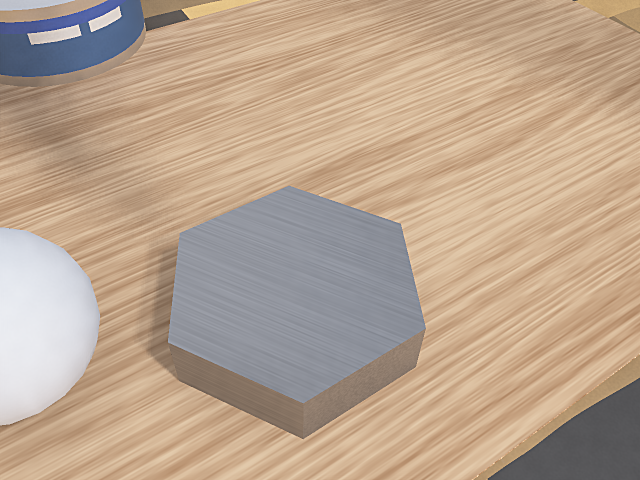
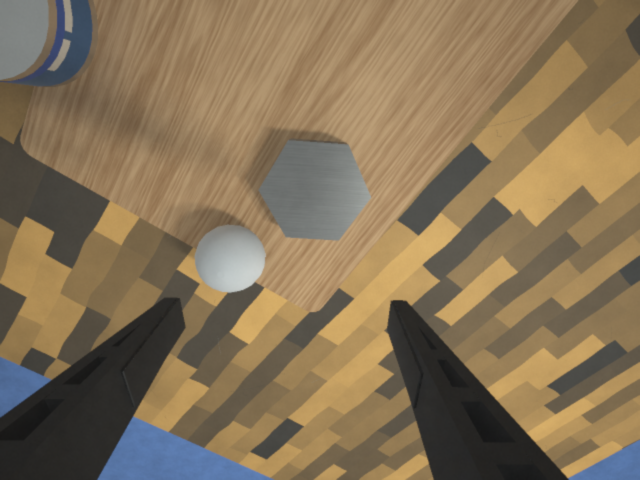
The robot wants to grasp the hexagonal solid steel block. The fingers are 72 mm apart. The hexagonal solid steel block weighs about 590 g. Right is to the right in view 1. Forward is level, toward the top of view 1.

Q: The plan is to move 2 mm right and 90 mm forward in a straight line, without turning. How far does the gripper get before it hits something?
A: All the way
